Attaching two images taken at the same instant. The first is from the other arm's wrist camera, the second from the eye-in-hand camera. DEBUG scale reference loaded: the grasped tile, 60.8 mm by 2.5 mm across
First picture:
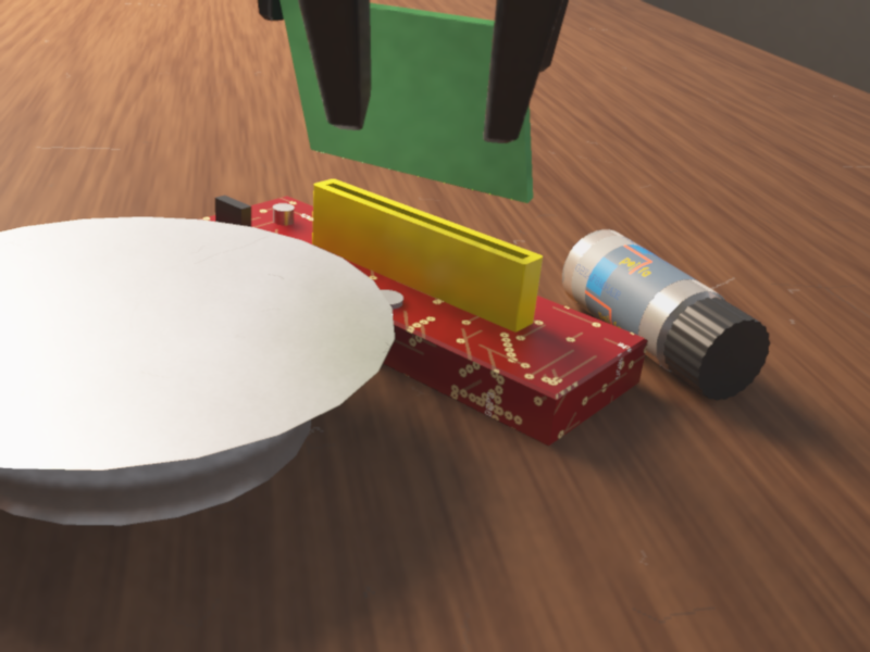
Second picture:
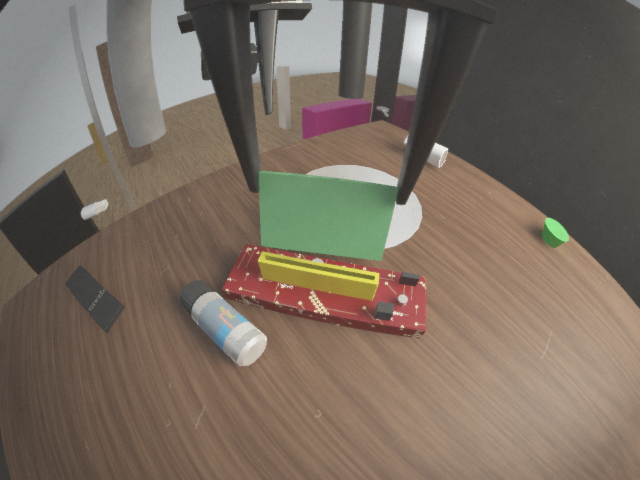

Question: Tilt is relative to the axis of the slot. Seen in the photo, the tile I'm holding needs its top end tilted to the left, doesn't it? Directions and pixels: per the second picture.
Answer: Yes

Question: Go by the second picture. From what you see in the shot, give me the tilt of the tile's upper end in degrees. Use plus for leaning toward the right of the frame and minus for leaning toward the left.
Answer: 4°

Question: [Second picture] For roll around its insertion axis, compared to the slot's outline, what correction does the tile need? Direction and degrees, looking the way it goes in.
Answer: Clockwise 6°

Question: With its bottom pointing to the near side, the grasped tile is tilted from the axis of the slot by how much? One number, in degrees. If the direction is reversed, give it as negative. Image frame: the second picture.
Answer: 15

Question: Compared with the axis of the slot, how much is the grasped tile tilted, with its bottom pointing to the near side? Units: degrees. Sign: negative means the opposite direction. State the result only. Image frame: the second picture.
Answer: 15

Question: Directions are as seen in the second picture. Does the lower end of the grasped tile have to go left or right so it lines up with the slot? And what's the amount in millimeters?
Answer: 2 mm left

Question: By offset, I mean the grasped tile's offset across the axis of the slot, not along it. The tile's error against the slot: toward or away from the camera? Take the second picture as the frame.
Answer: Away
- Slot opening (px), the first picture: [420, 217]
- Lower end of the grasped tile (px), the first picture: [414, 172]
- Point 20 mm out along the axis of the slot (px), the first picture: [427, 134]
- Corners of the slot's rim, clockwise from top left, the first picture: [324, 184], [333, 182], [530, 255], [522, 259]
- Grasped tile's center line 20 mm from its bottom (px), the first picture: [404, 92]
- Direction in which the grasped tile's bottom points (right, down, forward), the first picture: [0.10, 0.77, 0.63]
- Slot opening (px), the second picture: [317, 267]
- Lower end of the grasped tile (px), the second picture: [320, 252]
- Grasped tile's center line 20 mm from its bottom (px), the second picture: [324, 216]
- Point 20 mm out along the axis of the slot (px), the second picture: [317, 241]
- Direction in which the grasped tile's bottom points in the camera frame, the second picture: [-0.10, 0.83, 0.54]
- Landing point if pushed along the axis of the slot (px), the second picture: [320, 265]
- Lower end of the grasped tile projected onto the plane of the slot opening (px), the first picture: [411, 217]
